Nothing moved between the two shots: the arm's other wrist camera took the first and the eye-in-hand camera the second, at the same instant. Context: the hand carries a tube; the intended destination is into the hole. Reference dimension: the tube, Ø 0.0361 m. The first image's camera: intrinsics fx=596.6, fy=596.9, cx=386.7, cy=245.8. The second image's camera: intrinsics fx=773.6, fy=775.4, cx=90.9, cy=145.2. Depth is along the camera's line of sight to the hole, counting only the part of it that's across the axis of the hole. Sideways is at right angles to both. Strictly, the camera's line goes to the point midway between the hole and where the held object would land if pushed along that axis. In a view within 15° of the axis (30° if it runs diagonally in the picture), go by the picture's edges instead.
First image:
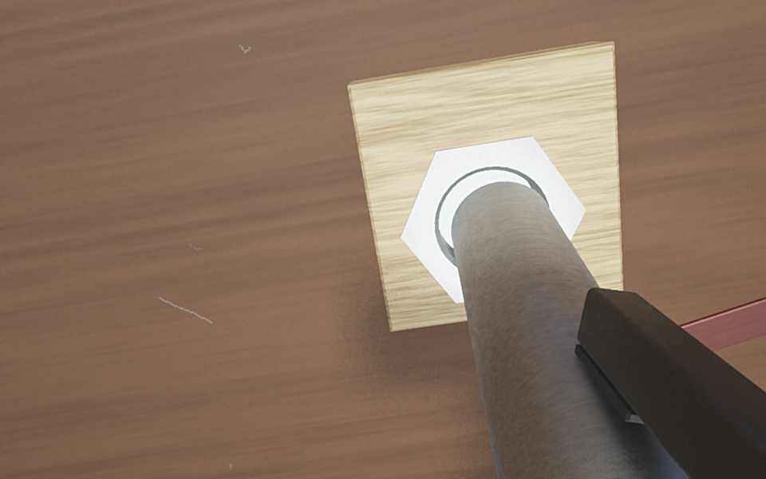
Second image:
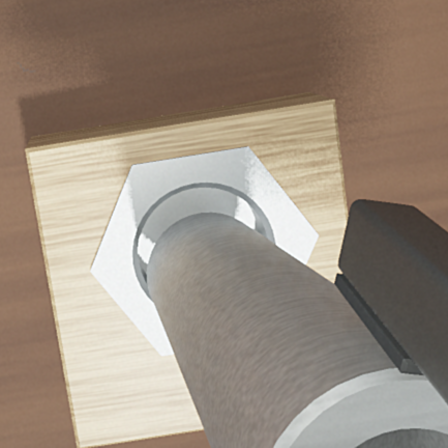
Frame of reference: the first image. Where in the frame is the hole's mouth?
x=492, y=223
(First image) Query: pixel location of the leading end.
x=501, y=229
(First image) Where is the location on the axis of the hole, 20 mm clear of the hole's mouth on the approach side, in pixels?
x=501, y=240
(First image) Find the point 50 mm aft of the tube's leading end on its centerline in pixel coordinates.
x=528, y=298
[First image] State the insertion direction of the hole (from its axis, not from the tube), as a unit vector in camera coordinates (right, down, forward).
[0.01, -0.32, 0.95]
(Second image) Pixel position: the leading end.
x=208, y=274
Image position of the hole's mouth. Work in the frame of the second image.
x=204, y=253
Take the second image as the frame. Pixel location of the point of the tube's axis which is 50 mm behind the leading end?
x=246, y=321
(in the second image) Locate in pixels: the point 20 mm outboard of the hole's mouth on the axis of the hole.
x=215, y=273
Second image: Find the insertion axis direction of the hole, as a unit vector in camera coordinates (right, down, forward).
[-0.01, -0.15, 0.99]
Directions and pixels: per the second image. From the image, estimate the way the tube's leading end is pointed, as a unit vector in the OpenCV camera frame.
[-0.02, -0.05, 1.00]
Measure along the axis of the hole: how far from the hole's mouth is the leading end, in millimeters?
14.0 mm
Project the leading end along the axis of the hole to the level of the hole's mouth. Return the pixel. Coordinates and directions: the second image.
x=201, y=260
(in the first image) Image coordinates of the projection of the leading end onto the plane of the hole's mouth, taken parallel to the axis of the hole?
x=494, y=218
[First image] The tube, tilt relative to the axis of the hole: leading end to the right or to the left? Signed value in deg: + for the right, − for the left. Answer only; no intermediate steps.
4
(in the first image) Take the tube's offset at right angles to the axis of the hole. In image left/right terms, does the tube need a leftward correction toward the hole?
Yes
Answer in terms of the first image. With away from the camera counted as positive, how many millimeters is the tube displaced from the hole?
-1.4 mm
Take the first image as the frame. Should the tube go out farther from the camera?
Yes
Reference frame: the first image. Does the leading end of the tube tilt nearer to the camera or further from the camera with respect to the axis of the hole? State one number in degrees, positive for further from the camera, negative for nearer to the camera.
-5
